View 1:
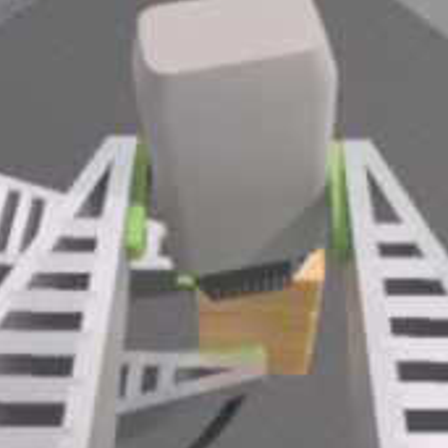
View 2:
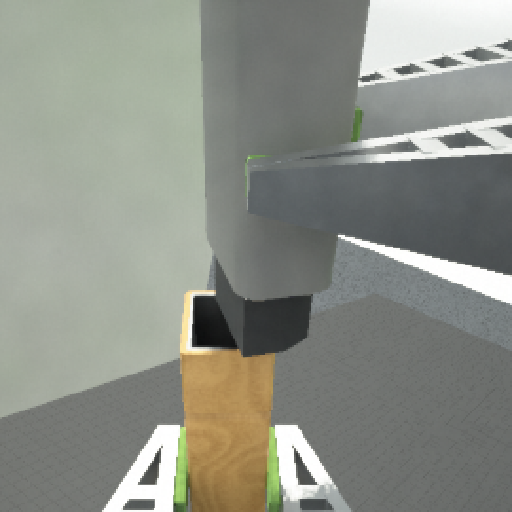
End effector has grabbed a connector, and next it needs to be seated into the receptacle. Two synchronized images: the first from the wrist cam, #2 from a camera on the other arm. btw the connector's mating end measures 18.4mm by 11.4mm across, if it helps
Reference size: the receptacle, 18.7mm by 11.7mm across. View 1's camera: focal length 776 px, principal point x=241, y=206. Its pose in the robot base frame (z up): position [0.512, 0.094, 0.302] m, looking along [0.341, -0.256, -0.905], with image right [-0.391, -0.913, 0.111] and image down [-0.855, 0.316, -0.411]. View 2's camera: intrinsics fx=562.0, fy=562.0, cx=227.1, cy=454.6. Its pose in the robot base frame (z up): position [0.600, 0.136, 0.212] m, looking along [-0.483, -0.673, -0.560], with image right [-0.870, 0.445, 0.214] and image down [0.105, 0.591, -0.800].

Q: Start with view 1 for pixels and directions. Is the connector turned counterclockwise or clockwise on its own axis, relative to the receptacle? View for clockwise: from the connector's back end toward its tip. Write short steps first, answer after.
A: Across its tip, its midline runs from x=192, y=277 to x=298, y=257
Matched to the receptacle, that would run from x=191, y=267 to x=299, y=267
So it's rolled about 13° counterclockwise
=> counterclockwise
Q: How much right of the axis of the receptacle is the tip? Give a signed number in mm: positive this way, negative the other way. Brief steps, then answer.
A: Tip at x=245, y=267, receptacle at x=260, y=242
Gap along the axis ≈ 0.7 mm
Pushed straight in, it lands at x=245, y=269
Its miss has a component of 13.4 px left
Scale that way ≈ 5.8 px/mm
Offset = 13.4 / 5.8 = 2.3 mm
=> -2.3
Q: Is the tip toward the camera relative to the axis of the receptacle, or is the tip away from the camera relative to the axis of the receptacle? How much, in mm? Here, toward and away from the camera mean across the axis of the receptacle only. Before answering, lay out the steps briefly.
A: View 1: tip at x=245, y=267, receptacle at x=260, y=242
View 2: tip at x=261, y=322, receptacle at x=226, y=319
Let g be the gap along the axis, d the offset away from view 1's camera, and s the offset to the right in view 1
s ≈ -2.3 mm
In view 1 it looks -4.4 mm out along the axis: 0.57 g + 0.82 d + 0.01 s = -4.4
In view 2 it looks -0.5 mm out along the axis: 0.89 g + 0.47 s = -0.5
Solving: g = 0.7 mm, d = -5.8 mm
=> 5.8 mm toward
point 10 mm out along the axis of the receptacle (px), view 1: x=261, y=208
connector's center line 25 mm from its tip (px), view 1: x=239, y=173
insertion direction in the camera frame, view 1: [-0.01, 0.61, 0.80]
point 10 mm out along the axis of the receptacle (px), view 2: x=226, y=261
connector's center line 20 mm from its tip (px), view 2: x=267, y=196
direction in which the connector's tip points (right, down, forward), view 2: [0.00, 0.72, 0.70]
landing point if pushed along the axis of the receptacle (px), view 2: x=261, y=326
